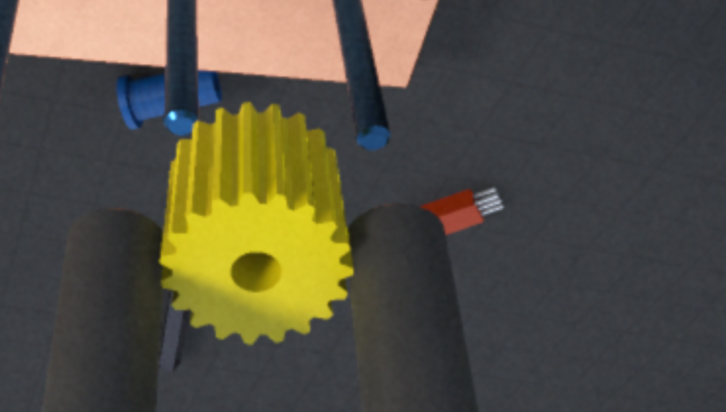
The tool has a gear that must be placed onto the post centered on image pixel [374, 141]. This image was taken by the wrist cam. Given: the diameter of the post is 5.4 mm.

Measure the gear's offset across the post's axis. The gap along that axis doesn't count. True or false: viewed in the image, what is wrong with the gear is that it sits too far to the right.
False
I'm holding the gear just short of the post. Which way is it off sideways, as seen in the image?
Left.
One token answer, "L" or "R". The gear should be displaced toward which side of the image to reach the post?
R
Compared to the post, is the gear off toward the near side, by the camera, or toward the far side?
Toward the near side, 8.7 mm.
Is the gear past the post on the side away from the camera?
No
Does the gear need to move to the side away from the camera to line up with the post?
Yes
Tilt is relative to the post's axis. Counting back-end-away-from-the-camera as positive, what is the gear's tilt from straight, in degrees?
-13.8 degrees
